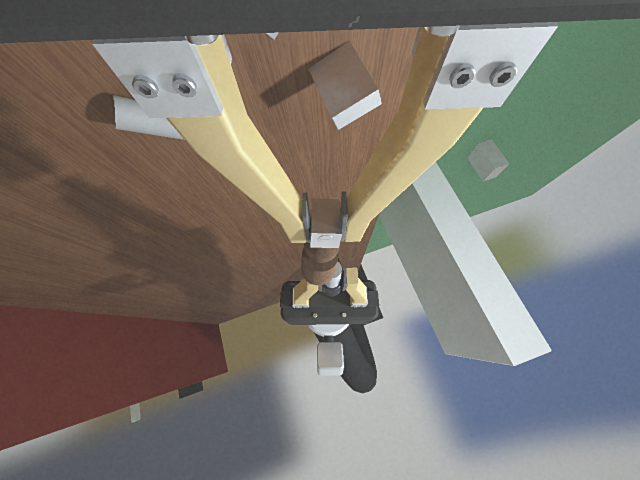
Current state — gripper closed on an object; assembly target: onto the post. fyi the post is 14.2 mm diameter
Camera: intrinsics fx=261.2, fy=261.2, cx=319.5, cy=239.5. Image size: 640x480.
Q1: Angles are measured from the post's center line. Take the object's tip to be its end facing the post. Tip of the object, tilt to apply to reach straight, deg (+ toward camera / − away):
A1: -10°

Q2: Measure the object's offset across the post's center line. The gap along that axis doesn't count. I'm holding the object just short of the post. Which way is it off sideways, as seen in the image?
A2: Left.

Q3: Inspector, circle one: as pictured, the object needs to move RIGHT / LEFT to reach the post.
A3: Right

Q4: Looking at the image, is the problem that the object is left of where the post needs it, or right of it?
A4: It's left of it.

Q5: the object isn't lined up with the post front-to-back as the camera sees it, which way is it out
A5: forward, toward the camera

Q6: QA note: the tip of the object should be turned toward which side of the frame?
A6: Right
